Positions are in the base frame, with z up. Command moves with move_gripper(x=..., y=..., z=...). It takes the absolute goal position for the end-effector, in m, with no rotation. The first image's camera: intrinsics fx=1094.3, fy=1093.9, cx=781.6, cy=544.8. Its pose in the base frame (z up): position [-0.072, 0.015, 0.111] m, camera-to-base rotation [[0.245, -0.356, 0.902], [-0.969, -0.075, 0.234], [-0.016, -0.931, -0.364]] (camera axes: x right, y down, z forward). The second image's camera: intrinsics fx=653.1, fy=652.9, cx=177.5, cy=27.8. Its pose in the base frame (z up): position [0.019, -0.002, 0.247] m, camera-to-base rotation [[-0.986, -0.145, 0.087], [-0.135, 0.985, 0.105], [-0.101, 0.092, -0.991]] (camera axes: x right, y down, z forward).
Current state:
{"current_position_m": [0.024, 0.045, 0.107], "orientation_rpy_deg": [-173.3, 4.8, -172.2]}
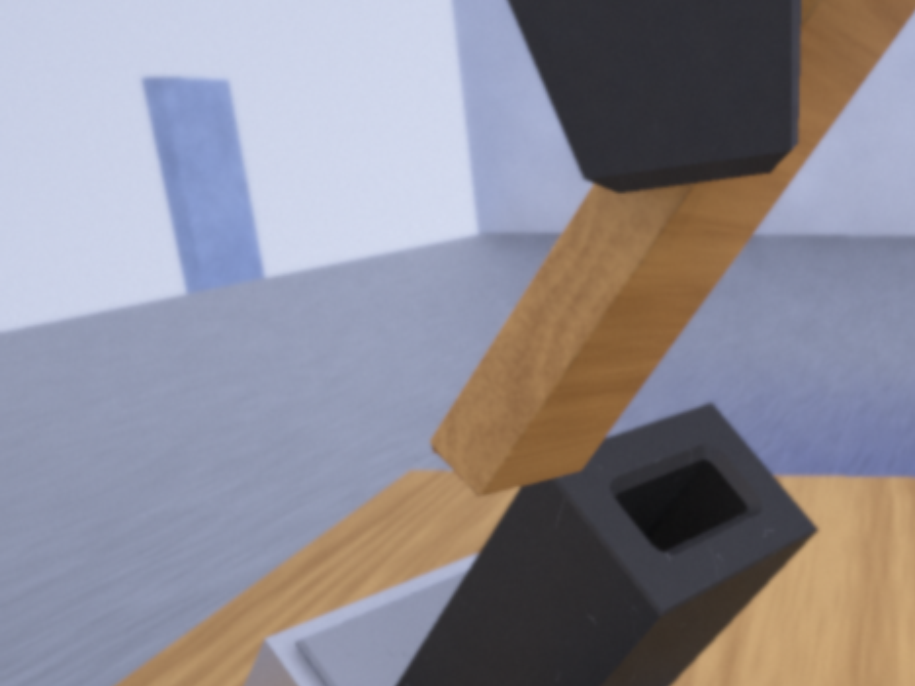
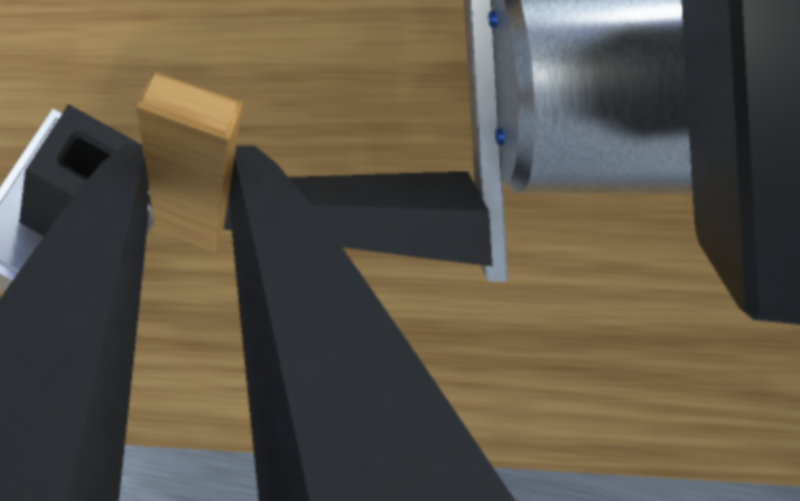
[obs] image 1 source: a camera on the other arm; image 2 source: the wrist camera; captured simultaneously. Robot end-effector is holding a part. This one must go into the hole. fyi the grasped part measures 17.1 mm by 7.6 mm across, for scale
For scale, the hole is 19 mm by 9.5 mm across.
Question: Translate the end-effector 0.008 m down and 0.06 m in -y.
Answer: move_gripper(x=0.024, y=-0.015, z=0.099)
